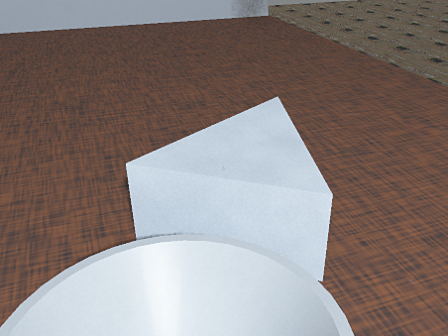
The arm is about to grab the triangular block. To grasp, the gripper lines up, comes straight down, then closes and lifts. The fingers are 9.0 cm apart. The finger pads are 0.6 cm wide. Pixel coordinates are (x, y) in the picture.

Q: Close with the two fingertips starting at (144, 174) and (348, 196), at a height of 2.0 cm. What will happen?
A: It's held firmly, and lifts cleanly.
